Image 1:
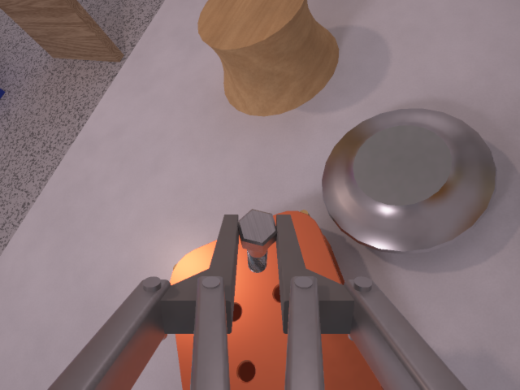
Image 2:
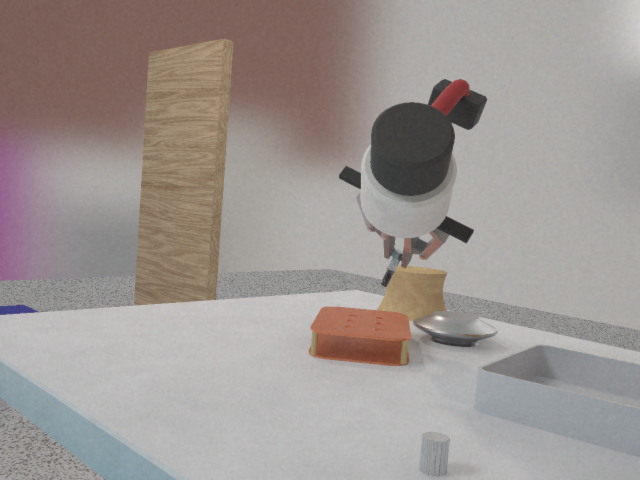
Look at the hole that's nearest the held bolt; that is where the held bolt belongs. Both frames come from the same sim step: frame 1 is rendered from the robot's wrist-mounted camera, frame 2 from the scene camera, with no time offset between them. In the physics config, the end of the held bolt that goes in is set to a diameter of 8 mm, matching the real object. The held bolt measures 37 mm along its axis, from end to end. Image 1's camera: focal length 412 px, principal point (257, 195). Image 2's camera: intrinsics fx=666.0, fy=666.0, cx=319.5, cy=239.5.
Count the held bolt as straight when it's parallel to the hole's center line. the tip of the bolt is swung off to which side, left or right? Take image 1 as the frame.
left

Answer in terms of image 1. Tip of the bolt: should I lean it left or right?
Right.

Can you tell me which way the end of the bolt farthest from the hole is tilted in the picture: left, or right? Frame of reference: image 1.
Right

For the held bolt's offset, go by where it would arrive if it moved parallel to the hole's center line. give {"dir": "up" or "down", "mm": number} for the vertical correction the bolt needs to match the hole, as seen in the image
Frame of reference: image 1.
{"dir": "down", "mm": 4.0}
